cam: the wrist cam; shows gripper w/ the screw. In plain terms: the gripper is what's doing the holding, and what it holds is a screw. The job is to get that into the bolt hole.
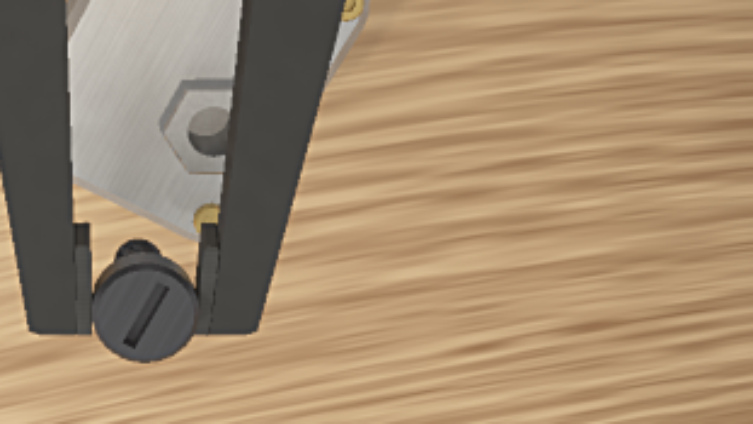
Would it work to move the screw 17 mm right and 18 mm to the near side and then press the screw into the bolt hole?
No. Swing the screw's rear end 3° to the far side, pivoting on its tip. Then make that move, and guide it straight in.
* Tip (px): x=138, y=260
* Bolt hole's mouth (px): x=213, y=132
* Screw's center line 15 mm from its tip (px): x=142, y=290
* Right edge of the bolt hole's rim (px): x=239, y=126
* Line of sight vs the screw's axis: 17°
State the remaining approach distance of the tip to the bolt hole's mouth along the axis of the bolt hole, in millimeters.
Can't tell exactly from nearly end-on: roughly 0 to 12 mm. A side view would settle it.
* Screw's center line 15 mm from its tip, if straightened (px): x=142, y=294
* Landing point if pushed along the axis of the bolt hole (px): x=137, y=255
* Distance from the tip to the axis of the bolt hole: 24 mm
